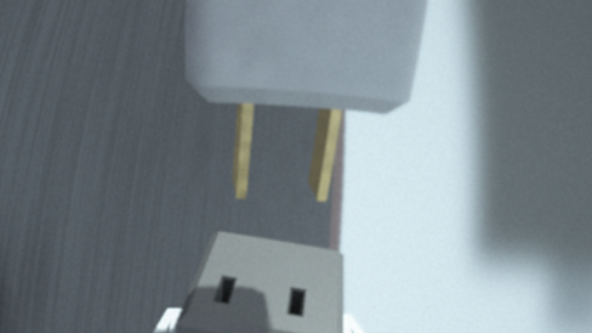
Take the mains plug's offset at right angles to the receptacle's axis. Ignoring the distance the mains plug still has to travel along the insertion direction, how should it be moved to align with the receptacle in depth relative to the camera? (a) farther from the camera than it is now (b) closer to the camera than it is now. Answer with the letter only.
b
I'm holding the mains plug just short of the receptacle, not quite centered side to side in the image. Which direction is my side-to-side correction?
Leftward.
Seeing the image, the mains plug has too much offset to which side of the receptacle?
The right
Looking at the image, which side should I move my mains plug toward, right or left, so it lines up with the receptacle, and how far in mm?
Left, 0.6 mm
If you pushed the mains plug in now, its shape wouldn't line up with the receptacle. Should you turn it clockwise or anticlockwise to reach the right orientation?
Turn it clockwise.
